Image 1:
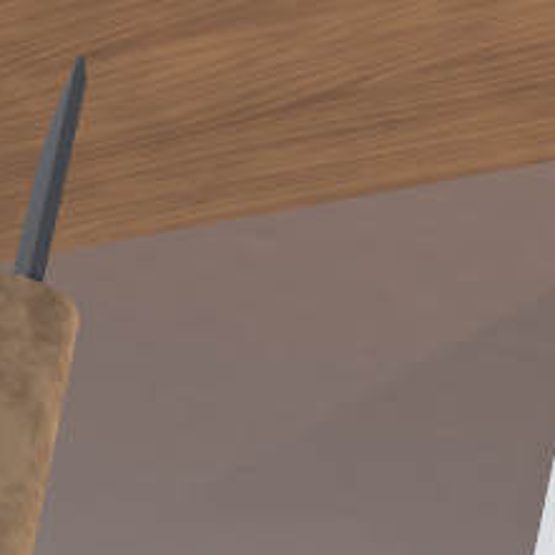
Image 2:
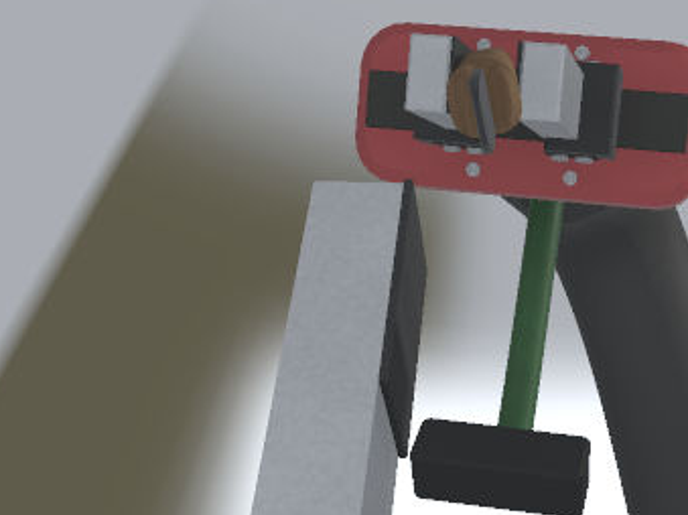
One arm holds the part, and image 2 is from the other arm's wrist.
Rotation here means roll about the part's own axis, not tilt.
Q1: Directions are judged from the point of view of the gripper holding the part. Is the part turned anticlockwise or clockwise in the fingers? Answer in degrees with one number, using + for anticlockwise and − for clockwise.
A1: -14.6

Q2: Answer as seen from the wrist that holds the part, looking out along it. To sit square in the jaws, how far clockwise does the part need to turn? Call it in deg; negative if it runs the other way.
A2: -14.6

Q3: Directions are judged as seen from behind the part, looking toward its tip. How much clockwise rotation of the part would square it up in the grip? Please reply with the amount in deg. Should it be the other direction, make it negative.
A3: -14.6
